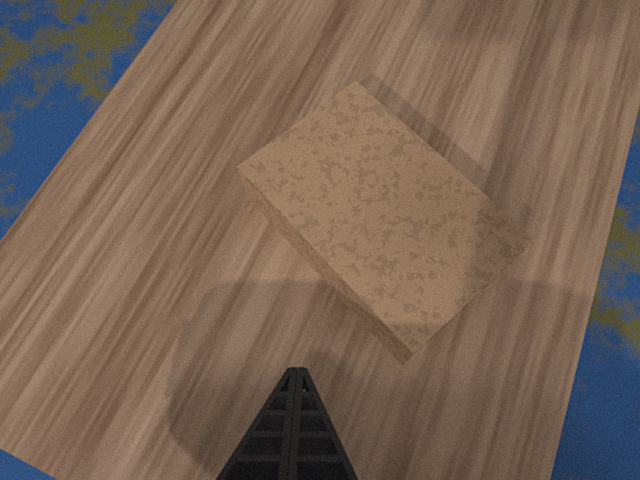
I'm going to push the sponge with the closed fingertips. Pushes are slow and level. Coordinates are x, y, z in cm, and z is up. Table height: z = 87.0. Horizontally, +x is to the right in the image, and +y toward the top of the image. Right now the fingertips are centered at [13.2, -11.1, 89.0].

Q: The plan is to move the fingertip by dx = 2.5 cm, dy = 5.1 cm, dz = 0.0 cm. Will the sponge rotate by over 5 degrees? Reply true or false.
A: false
